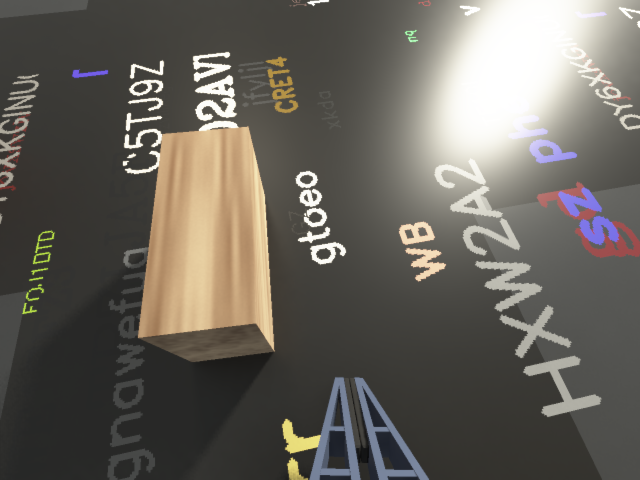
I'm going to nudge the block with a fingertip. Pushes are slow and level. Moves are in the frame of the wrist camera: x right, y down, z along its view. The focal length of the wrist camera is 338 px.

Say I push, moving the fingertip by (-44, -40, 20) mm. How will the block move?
It slides, and turns clockwise by about 25° (seen from above).

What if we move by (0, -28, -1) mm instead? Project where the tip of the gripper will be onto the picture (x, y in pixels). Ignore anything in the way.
(349, 297)

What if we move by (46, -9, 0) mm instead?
(491, 354)
